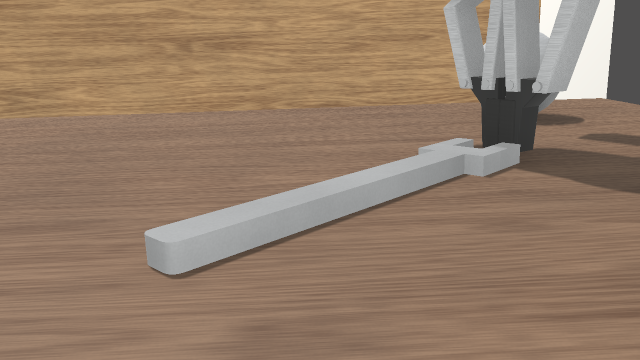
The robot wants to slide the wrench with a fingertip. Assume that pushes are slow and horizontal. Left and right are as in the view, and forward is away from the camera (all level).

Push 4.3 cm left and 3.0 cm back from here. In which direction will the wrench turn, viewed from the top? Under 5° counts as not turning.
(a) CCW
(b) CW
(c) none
c
